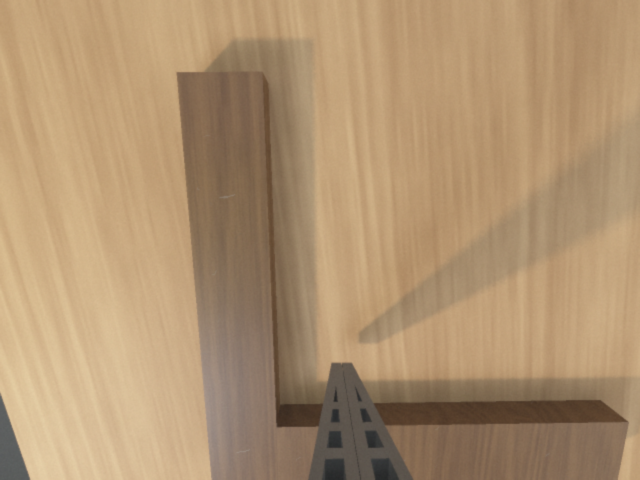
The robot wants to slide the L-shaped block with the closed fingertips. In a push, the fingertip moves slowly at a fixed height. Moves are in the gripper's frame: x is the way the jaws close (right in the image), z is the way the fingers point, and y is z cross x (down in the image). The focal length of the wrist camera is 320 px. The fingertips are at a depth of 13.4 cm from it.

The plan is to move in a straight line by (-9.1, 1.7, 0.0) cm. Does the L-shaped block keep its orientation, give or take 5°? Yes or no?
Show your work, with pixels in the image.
The push goes from (341, 368) to (126, 405).
In the image, it goes mostly left.
The center of mass is at (340, 369).
The push's line passes through the center of mass.
Pushing left, through the center of mass, slides it with almost no turn.
Answer: Yes
